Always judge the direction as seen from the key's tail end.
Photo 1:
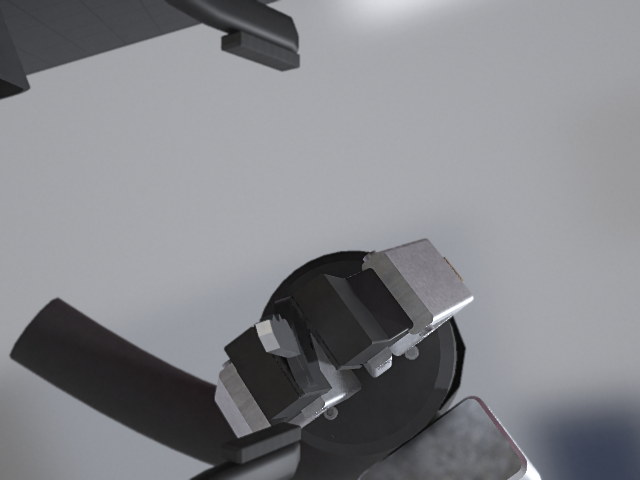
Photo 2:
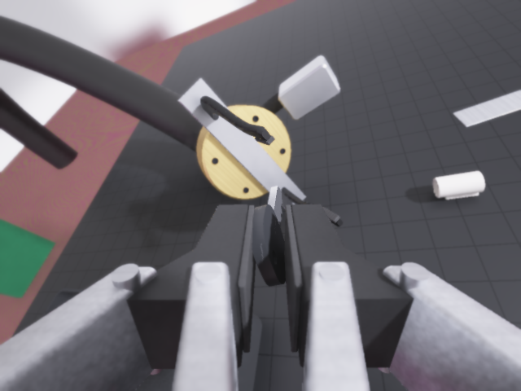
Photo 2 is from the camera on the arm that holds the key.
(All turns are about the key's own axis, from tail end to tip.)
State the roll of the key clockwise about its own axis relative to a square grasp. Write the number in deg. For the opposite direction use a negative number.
-18
